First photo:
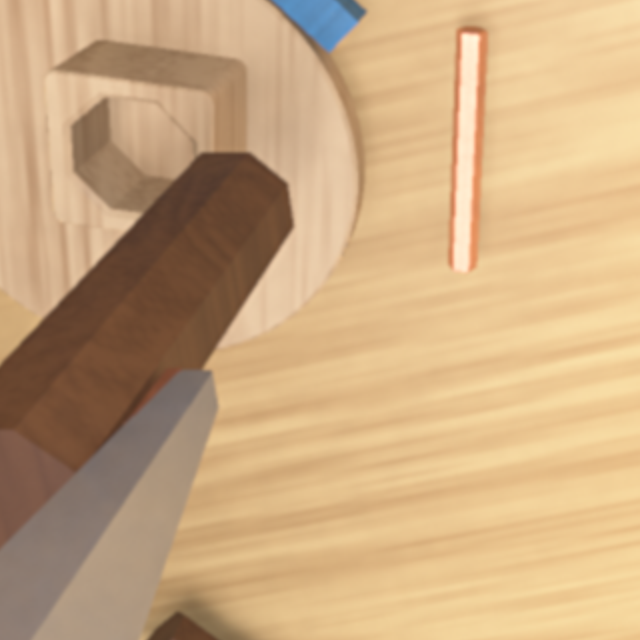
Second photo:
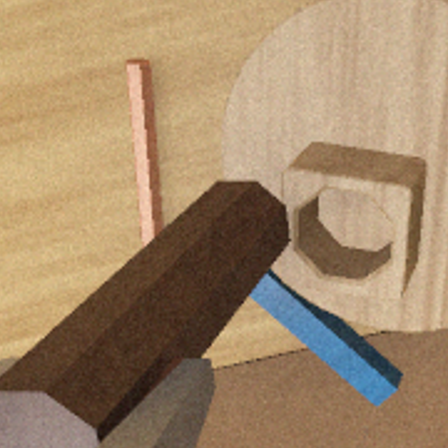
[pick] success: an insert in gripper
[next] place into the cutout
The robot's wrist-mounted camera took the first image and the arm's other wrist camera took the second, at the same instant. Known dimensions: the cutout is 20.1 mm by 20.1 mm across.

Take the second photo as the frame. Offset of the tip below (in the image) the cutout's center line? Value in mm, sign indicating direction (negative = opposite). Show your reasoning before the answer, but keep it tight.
Tip at (243, 223), cutout at (343, 237)
Gap along the axis ≈ 6.8 mm
Pushed straight in, it lands at (254, 211)
Its miss has a component of 24.1 px toward the top of the picture
Scale that way ≈ 4.43 px/mm
Offset = 24.1 / 4.43 = 5.4 mm
Final answer: -5.4

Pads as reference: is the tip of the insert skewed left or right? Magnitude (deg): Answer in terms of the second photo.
1° right

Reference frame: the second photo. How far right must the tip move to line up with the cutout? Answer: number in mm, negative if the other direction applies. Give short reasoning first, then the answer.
Tip at (243, 223), cutout at (343, 237)
Gap along the axis ≈ 6.8 mm
Pushed straight in, it lands at (254, 211)
Its miss has a component of 86.3 px left
Scale that way ≈ 4.65 px/mm
Offset = 86.3 / 4.65 = 18.6 mm
Final answer: +18.6
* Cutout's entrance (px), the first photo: (130, 159)
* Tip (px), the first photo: (234, 205)
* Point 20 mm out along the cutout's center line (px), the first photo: (81, 205)
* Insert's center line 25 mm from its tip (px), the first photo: (182, 271)
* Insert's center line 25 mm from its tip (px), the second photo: (197, 273)
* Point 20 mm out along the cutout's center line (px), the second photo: (318, 276)
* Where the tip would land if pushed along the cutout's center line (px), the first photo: (246, 190)

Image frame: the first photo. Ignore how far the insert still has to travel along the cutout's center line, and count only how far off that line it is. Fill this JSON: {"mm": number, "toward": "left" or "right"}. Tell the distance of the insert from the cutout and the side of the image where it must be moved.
{"mm": 18.6, "toward": "left"}
